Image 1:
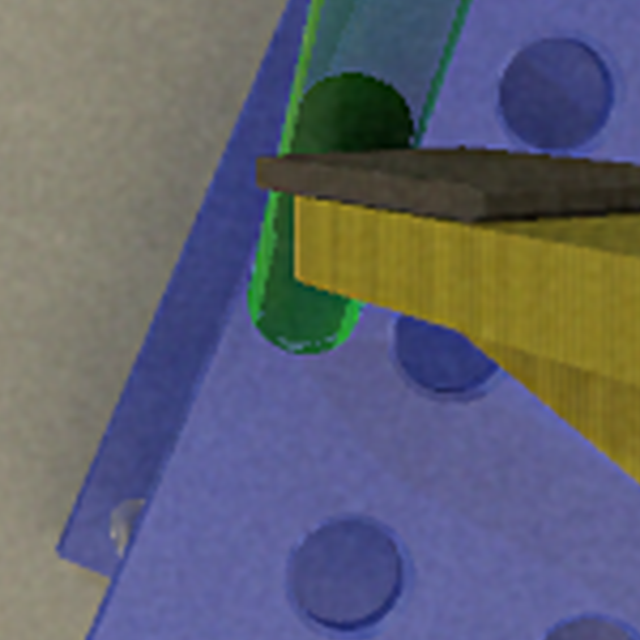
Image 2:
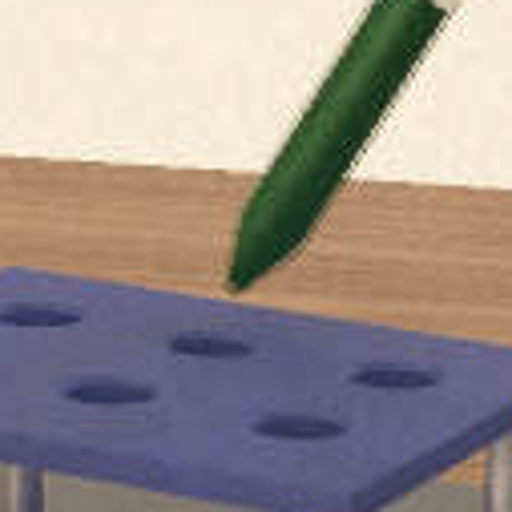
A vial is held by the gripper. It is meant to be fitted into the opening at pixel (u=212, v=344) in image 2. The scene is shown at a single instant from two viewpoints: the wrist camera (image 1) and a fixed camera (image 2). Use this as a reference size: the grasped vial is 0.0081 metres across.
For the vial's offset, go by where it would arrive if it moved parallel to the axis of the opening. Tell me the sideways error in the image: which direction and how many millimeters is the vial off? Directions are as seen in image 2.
Right, 1.7 mm

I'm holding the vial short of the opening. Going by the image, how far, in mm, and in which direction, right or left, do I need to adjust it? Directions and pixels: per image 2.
1.7 mm, left

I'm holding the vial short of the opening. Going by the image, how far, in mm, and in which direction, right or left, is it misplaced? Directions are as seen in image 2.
1.7 mm, right

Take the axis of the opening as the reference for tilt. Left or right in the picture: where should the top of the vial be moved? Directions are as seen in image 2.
Left

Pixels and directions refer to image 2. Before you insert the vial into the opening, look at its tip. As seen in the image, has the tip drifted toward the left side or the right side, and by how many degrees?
The left side, 29.9 degrees

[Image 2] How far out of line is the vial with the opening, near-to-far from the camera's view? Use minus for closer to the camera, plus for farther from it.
+12.6 mm
